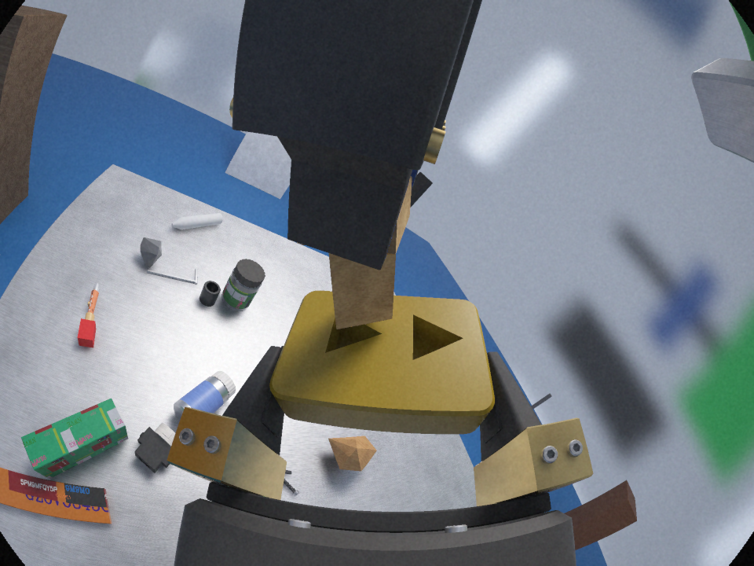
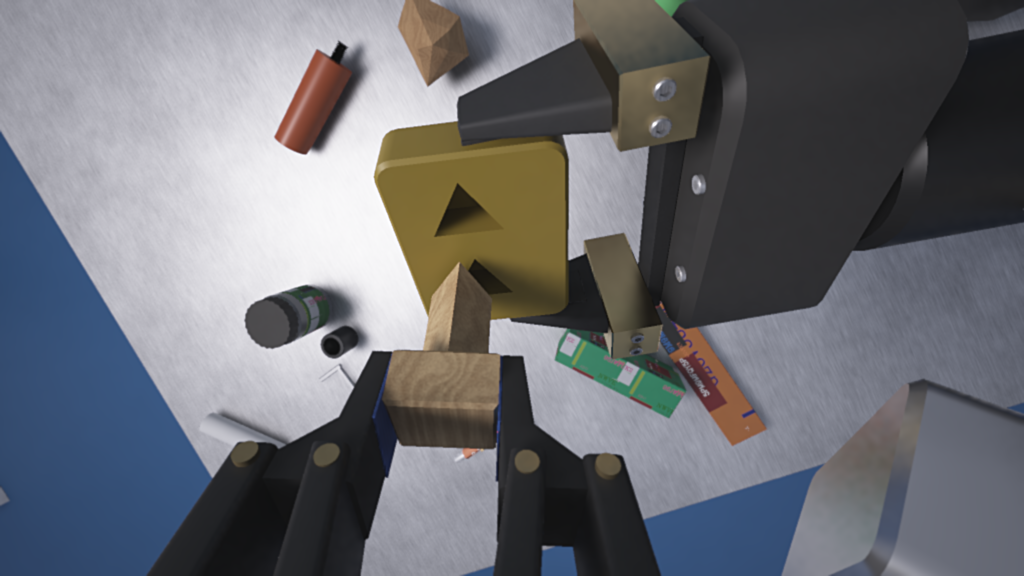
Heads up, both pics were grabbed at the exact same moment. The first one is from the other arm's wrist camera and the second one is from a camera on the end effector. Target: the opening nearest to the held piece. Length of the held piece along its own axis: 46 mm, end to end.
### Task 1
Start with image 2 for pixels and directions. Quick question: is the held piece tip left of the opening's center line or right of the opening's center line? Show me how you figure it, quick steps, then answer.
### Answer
Tip at (461, 283), opening at (480, 283)
Gap along the axis ≈ 2.5 mm
Pushed straight in, it lands at (461, 277)
Its miss has a component of 18.7 px left
Scale that way ≈ 3.18 px/mm
Offset = 18.7 / 3.18 = 5.9 mm
So: Left

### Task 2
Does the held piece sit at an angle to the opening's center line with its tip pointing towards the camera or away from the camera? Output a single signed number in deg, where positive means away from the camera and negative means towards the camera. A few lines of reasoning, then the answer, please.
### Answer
If it were straight, the held piece would be seen about 49° from end-on
It's seen about 50° from end-on
Its tail end leans 50 - 49 = 1° away from the camera, so its tip points towards the camera
So: -1

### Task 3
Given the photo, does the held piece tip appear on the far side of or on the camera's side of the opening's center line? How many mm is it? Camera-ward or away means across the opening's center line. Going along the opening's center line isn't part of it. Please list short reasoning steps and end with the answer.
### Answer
Image 2: tip at (461, 283), opening at (480, 283)
Image 1: tip at (360, 315), opening at (348, 331)
Let g be the gap along the axis, d the offset away from image 2's camera, and s the offset to the right in image 2
s ≈ -5.9 mm
In image 2 it looks -0.1 mm out along the axis: 0.75 g + 0.66 d + 0.02 s = -0.1
In image 1 it looks 4.9 mm across the axis (right is positive): -0.92 d - 0.4 s = 4.9
Solving: g = 2.5 mm, d = -2.8 mm
So: Camera's side, 2.8 mm

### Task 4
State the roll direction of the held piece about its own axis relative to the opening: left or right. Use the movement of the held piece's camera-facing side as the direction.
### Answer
Right

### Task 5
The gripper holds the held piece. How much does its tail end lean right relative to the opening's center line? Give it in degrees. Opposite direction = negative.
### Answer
-4

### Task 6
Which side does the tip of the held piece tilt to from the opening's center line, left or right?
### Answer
Right
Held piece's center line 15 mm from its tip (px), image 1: (359, 279)
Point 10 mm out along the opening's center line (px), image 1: (345, 310)
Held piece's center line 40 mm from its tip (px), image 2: (446, 405)
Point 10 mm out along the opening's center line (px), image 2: (480, 308)
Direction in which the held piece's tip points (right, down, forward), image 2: [0.03, -0.75, 0.66]
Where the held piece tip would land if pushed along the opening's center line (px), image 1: (361, 320)

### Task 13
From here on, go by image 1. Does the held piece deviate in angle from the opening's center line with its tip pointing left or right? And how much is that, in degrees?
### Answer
Left, 1 degree

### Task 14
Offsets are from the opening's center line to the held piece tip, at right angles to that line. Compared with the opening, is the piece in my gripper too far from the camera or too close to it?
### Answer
It's too far from the camera.
